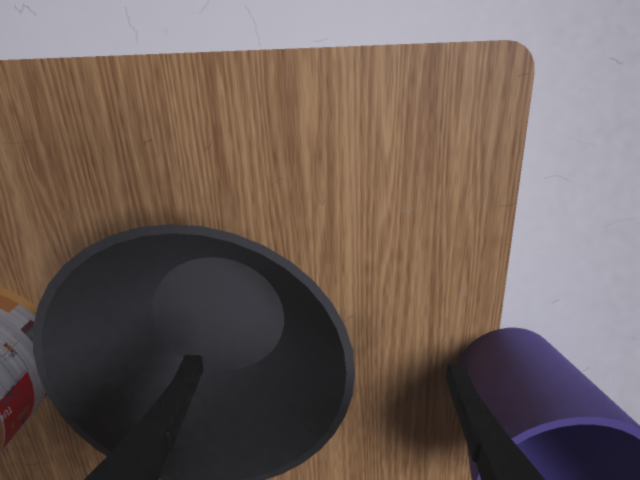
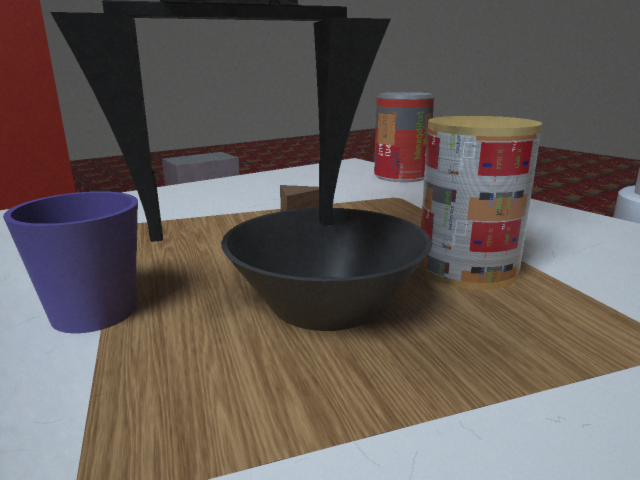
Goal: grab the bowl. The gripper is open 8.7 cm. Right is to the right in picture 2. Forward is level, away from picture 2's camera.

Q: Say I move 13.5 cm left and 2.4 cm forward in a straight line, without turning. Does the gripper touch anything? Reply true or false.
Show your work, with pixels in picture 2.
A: Path of the gripper's tip: [245, 231] to [27, 218]
Height above the table: 6.1 cm to 6.1 cm
After 2.8 cm, a finger hits the cup at [98, 218].
Answer: true
